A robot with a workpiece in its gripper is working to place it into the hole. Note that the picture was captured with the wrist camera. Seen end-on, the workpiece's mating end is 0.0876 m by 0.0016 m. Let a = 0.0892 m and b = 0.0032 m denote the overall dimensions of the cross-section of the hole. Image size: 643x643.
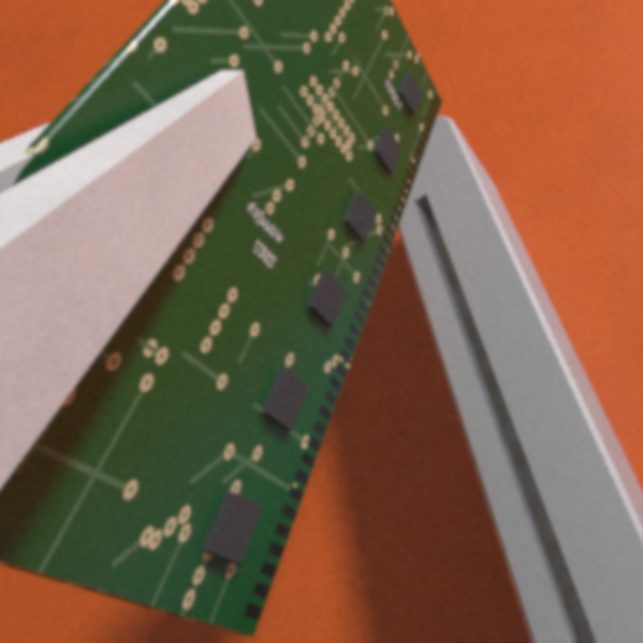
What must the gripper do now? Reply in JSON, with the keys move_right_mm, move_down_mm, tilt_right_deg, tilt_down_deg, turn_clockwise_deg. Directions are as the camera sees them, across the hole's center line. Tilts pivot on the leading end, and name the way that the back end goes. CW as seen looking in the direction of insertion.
{"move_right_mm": 14.3, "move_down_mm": 7.7, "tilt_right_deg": -2, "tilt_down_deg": 5, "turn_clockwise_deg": -32}
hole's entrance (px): (485, 373)
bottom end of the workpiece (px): (372, 290)
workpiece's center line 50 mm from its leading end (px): (214, 102)
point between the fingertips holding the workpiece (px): (219, 100)
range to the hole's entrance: 14.4 cm
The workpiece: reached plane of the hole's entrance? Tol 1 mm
no
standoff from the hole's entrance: 21.8 mm
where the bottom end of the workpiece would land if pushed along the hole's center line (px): (422, 334)
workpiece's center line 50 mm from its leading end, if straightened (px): (187, 129)
